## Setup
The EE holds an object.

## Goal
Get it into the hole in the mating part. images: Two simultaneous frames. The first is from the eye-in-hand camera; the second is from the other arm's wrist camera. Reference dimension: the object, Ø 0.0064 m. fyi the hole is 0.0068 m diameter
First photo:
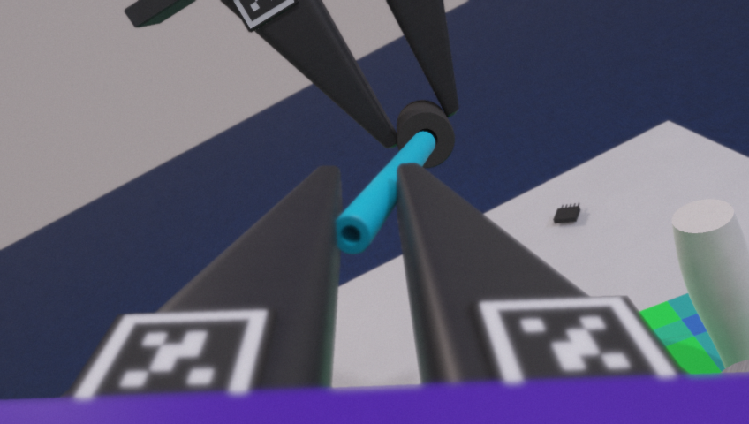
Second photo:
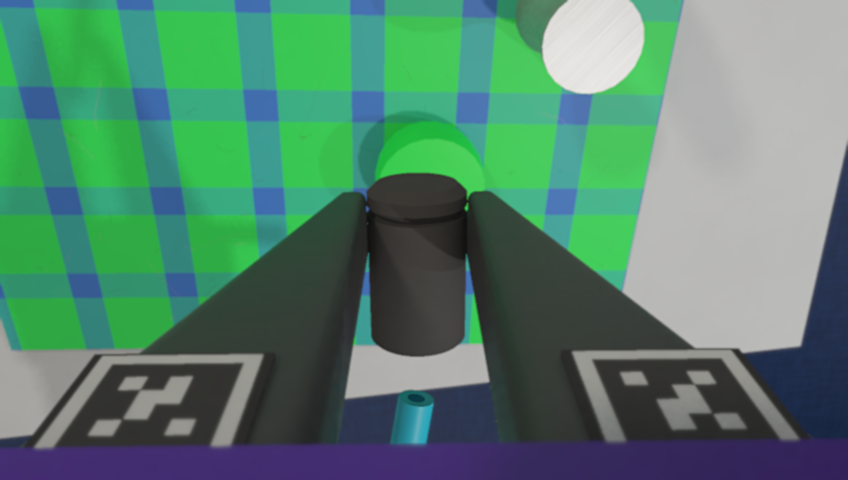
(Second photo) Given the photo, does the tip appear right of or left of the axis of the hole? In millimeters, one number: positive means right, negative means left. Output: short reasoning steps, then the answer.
Tip at [416, 398], hole at [418, 334]
Gap along the axis ≈ 11.9 mm
Pushed straight in, it lands at [415, 339]
Its miss has a component of 2.4 px left
Scale that way ≈ 5.63 px/mm
Offset = 2.4 / 5.63 = 0.4 mm
Final answer: -0.4

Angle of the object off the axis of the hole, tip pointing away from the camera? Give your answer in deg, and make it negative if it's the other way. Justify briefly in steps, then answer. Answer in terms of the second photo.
Tip at [416, 398]
10 mm back along its center line: [407, 446]
If it were straight, that would be at [416, 444]
The difference has a component of 3.0 px closer to the camera
At about 3.3 px/mm, that's 3.0 / 3.3 = 0.9 mm
Its back end leans asin(0.9 / 10) = 5° that way, so its tip points farther from the camera
Final answer: 5

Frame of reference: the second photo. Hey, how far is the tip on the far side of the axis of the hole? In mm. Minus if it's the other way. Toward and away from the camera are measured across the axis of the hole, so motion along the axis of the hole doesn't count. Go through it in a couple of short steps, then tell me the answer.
Tip at [416, 398], hole at [418, 334]
Gap along the axis ≈ 11.9 mm
Pushed straight in, it lands at [415, 339]
Its miss has a component of 4.8 px closer to the camera
Scale that way ≈ 2.63 px/mm
Offset = 4.8 / 2.63 = 1.8 mm
Final answer: -1.8
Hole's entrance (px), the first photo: [425, 140]
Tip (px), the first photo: [423, 143]
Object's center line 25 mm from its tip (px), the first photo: [407, 163]
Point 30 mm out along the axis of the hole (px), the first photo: [431, 163]
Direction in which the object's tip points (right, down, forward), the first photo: [0.22, -0.29, 0.93]
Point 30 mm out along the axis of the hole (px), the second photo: [419, 473]
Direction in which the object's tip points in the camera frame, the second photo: [0.16, -0.96, -0.24]
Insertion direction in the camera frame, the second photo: [0.00, -0.94, -0.33]
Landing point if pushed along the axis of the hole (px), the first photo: [421, 135]
